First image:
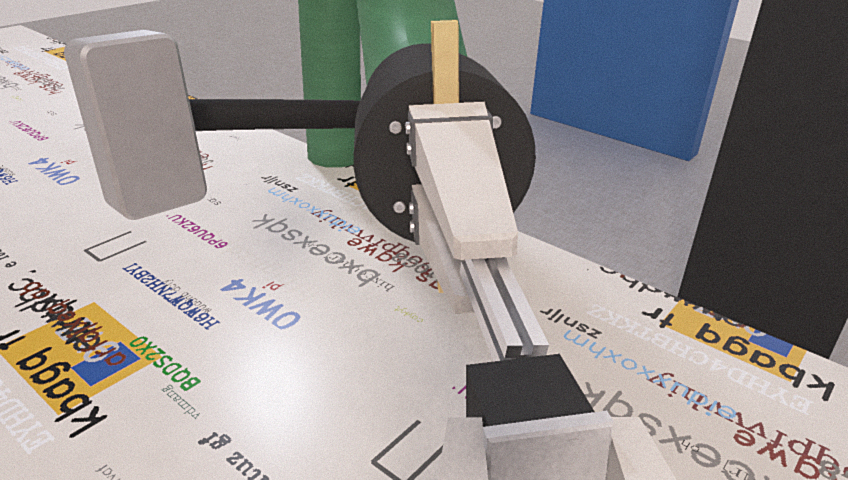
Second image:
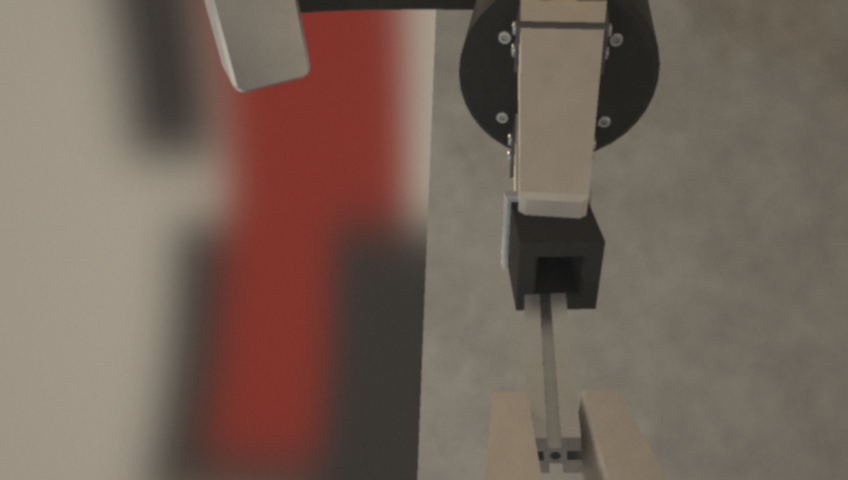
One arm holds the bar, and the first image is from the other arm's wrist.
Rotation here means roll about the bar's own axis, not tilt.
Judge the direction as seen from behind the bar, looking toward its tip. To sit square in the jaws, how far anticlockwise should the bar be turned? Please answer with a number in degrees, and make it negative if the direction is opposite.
-7
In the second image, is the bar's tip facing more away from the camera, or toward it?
Away
